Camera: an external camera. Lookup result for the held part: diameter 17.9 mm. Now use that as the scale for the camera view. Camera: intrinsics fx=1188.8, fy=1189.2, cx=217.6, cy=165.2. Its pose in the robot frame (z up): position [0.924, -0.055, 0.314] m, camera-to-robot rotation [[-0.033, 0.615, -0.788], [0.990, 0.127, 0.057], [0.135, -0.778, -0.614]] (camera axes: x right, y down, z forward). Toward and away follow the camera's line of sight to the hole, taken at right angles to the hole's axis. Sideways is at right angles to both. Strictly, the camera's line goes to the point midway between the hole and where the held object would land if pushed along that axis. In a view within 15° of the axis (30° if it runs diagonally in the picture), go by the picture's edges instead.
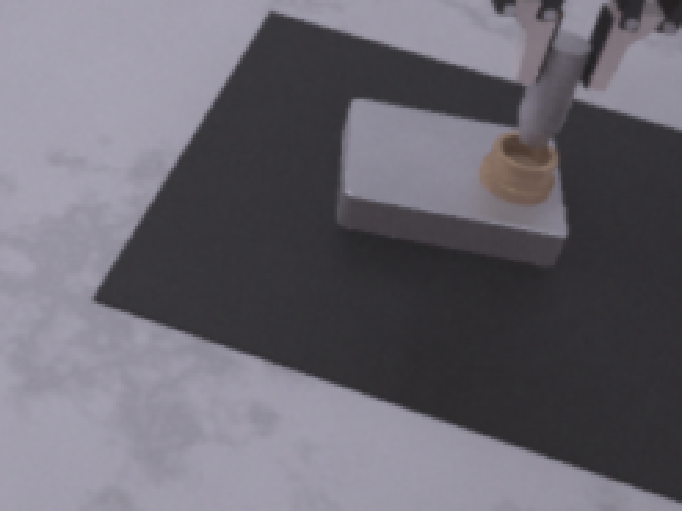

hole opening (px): (526, 151)
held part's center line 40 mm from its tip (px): (563, 56)
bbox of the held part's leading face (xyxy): [518, 131, 547, 148]
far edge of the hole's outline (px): (531, 137)
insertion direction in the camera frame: [-0.14, 0.78, 0.61]
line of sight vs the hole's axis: 57°
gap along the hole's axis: 3.7 mm
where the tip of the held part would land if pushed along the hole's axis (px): (530, 146)
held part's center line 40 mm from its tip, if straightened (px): (563, 57)

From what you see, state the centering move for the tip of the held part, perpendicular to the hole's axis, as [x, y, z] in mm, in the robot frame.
[3.3, -2.2, 0.0]

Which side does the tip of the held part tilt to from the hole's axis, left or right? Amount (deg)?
right, 1°

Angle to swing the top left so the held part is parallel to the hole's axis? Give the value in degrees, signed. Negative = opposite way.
-1

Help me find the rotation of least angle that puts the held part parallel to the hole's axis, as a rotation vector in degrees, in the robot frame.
[0, 2, 0]

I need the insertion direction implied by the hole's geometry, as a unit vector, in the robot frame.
[0.00, 0.00, -1.00]

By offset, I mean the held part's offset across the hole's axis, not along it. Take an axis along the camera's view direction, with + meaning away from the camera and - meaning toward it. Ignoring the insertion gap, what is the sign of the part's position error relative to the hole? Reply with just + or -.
+

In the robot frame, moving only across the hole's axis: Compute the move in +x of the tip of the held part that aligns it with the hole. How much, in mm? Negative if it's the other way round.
3.3

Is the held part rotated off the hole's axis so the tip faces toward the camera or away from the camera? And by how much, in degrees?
toward, 2°

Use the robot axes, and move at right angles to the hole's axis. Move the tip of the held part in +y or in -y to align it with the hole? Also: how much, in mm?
-y, 2.2 mm
